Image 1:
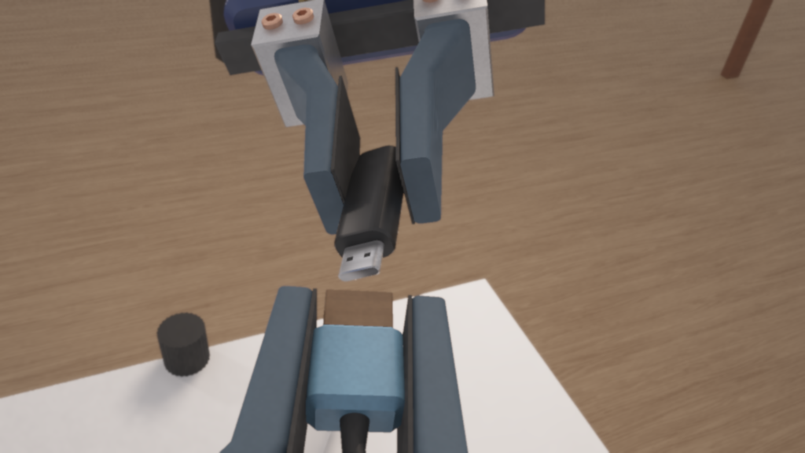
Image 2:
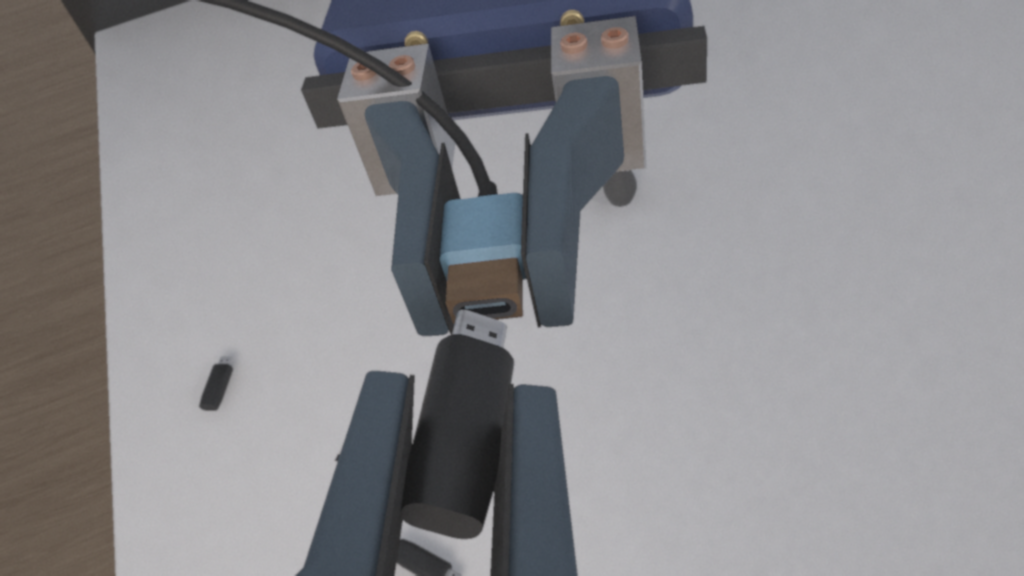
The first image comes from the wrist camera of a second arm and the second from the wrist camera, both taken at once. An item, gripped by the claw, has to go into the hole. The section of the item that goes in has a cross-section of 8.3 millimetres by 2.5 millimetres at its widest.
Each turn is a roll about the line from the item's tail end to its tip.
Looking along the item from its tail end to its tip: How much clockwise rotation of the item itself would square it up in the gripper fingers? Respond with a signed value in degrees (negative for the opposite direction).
-14
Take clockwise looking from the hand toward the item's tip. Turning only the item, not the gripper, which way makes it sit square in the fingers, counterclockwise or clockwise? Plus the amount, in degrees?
14° counterclockwise
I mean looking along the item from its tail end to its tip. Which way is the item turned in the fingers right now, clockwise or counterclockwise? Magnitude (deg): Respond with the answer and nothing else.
14° clockwise
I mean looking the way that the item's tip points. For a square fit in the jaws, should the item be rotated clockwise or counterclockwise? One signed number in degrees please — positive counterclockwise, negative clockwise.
14
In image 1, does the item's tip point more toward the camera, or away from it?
Toward
